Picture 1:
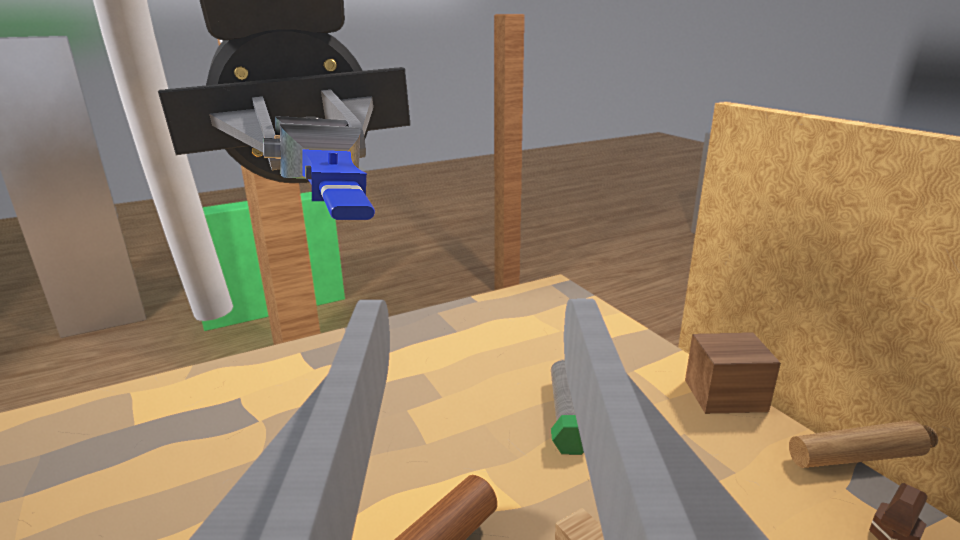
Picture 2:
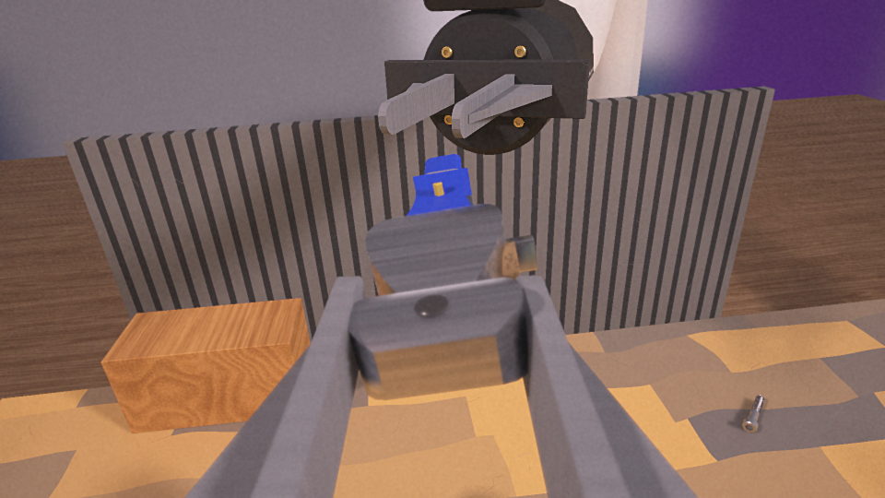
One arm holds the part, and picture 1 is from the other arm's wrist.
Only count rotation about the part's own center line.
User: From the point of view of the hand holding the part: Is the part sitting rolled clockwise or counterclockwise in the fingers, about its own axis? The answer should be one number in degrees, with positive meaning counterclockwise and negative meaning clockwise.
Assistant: 10.0
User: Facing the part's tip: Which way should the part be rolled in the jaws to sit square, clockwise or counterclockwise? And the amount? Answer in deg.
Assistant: counterclockwise, 10.0°
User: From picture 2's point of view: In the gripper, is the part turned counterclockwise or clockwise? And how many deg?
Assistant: counterclockwise, 10.0°
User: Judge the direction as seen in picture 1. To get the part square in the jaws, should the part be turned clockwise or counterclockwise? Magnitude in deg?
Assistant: counterclockwise, 10.0°
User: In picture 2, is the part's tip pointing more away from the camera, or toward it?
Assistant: away
